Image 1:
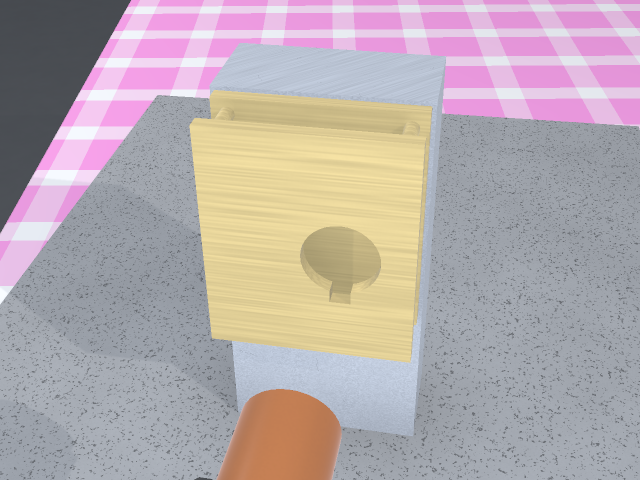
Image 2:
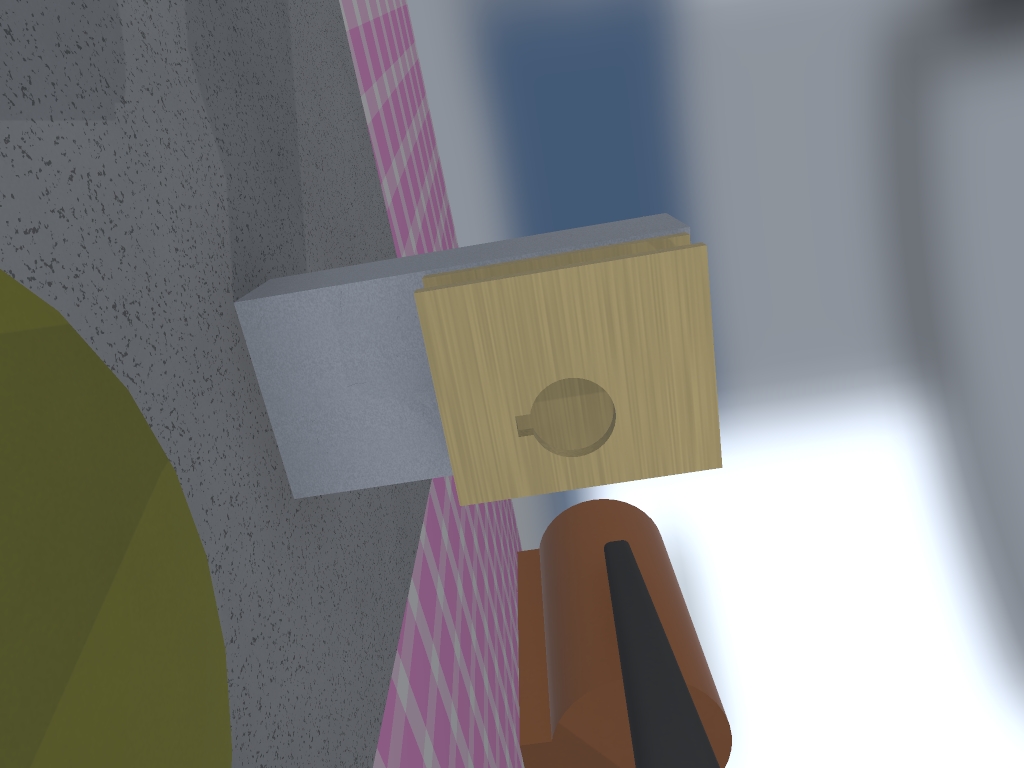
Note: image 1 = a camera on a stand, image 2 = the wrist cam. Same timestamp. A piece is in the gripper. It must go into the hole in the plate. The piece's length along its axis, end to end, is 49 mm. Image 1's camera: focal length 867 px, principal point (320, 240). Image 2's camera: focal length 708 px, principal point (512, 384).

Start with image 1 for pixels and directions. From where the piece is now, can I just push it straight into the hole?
Yes. It's lined up and straight, so guide it straight in.
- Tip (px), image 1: (290, 427)
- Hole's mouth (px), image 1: (340, 260)
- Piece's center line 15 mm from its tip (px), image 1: (277, 473)
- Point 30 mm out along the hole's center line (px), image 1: (322, 320)
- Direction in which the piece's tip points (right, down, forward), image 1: [0.19, -0.56, 0.81]
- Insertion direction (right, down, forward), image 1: [0.19, -0.56, 0.81]
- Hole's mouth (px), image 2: (572, 418)
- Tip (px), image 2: (601, 553)
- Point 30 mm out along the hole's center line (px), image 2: (582, 462)
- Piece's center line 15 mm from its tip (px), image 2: (610, 599)
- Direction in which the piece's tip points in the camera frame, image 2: [0.00, -0.35, 0.94]
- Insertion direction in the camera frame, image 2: [0.00, -0.34, 0.94]
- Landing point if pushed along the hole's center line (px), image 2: (572, 418)
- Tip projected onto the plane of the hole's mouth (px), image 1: (340, 260)
